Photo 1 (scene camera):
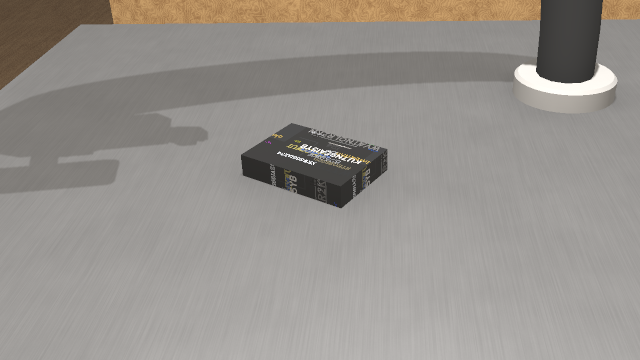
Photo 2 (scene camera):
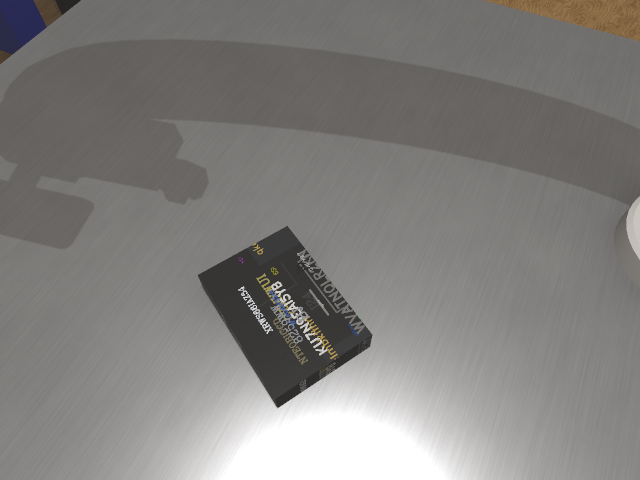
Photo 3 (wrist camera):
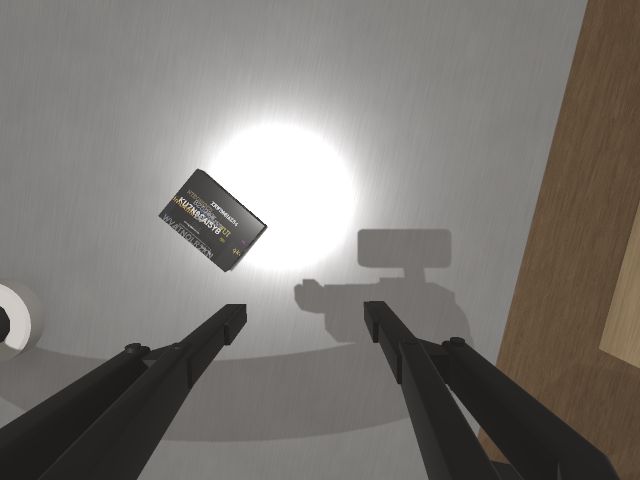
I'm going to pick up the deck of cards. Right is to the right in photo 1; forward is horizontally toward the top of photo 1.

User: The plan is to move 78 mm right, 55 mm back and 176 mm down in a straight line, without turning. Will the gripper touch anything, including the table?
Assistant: Yes.
